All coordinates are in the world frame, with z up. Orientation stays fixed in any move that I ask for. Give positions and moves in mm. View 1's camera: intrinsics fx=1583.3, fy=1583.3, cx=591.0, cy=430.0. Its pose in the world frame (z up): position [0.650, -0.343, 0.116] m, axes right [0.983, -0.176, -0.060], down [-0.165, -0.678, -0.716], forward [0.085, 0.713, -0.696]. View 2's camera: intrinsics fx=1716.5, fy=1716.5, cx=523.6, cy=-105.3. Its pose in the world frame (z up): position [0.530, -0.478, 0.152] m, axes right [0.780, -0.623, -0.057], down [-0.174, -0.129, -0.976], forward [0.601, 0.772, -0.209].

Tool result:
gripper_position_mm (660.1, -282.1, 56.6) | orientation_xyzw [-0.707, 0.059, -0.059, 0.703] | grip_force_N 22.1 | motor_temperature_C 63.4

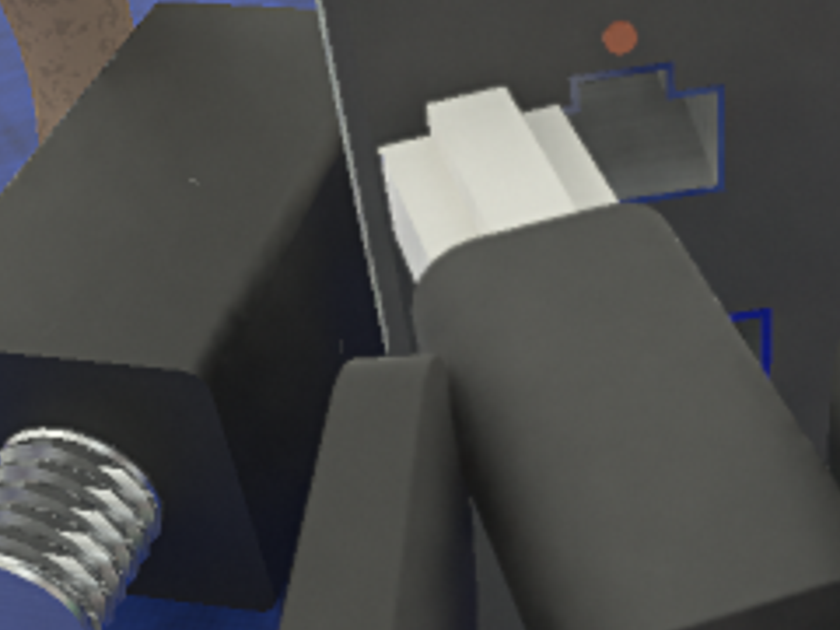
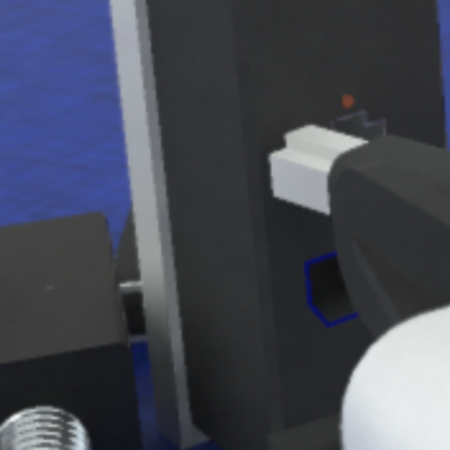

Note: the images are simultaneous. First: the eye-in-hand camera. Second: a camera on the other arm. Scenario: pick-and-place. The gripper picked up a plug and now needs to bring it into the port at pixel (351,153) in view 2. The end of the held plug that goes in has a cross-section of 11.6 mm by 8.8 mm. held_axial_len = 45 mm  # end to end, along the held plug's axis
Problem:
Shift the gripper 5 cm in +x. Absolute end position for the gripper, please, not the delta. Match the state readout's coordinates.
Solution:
(710.1, -282.1, 56.6)
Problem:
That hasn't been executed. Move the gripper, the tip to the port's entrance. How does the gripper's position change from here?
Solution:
(10.1, 1.4, -1.6)
